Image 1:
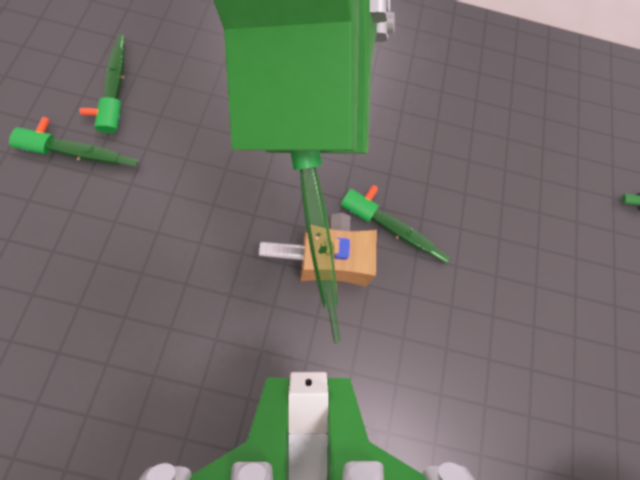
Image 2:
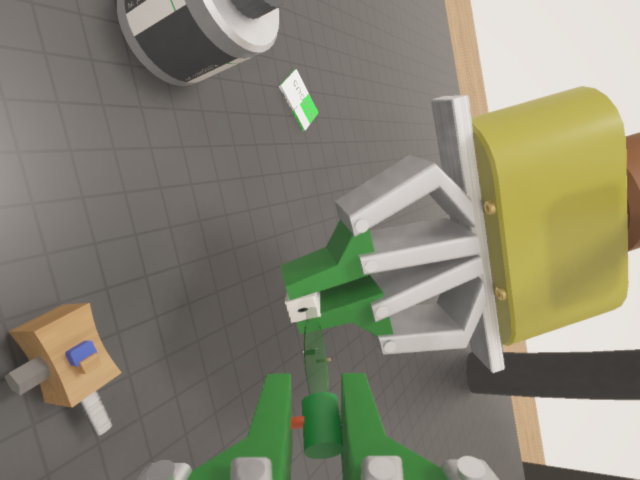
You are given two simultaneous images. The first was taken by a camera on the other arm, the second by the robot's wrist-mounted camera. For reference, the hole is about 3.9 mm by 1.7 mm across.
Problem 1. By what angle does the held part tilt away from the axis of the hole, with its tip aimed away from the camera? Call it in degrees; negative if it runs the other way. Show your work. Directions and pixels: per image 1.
If it were straight, the held part would be seen about 68° from end-on
It's seen about 66° from end-on
Its rear end leans 68 - 66 = 2° towards the camera, so its tip points away from the camera
Final answer: +2
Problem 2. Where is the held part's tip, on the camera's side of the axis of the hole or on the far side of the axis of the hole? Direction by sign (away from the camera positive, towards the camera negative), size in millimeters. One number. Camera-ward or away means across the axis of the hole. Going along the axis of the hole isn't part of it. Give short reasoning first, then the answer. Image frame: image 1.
Image 1: tip at (337, 340), hole at (308, 382)
Image 2: tip at (310, 308), hole at (302, 310)
Let g be the gap along the axis, d the offset away from image 1's camera, and s the offset to the right in image 1
s ≈ 6.1 mm
In image 1 it looks 8.4 mm out along the axis: 0.89 g + 0.46 d - 0.02 s = 8.4
In image 2 it looks 2.6 mm across the axis (right is positive): -0.96 d - 0.27 s = 2.6
Solving: g = 11.9 mm, d = -4.4 mm
Final answer: -4.4
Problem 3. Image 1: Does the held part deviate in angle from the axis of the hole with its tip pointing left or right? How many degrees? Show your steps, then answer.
Tip at (337, 340)
30 mm back along its center line: (313, 200)
If it were straight, that would be at (339, 197)
The difference has a component of 26.5 px left
At about 5.04 px/mm, that's 26.5 / 5.04 = 5.3 mm
Its rear end leans asin(5.3 / 30) = 10° that way, so its tip points right
Final answer: 10° right
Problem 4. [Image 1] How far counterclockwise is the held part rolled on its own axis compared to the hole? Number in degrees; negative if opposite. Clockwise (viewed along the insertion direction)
-8
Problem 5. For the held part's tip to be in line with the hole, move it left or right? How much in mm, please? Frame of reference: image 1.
6.1 mm left
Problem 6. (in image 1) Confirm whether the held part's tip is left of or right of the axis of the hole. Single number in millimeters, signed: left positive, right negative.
-6.1
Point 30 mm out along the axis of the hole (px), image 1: (309, 251)
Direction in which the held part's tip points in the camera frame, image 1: [0.16, 0.97, 0.19]
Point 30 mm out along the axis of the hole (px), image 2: (300, 360)
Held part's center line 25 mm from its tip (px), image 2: (316, 366)
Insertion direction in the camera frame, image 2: [-0.01, -0.34, 0.94]
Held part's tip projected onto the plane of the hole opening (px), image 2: (311, 292)
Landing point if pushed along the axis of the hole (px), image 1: (336, 392)
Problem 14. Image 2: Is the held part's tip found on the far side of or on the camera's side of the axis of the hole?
Camera's side
